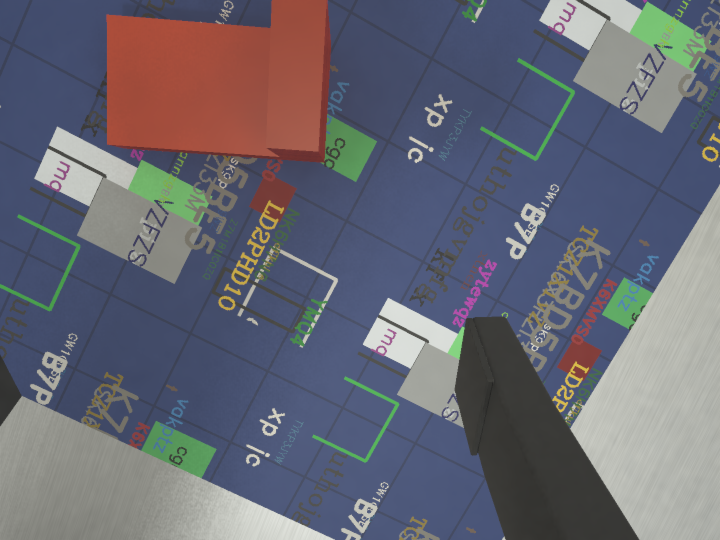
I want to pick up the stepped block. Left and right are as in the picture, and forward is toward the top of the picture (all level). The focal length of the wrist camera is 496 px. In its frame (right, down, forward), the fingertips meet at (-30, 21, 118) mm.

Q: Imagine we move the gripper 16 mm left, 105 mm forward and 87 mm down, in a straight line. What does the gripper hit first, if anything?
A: Nothing

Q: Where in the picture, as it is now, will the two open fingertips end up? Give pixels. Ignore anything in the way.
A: (89, 17) and (373, 20)

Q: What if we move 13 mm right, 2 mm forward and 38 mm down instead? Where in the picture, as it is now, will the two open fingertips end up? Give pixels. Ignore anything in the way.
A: (128, 315) and (471, 312)

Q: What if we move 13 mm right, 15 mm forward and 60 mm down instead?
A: (153, 264) and (456, 262)
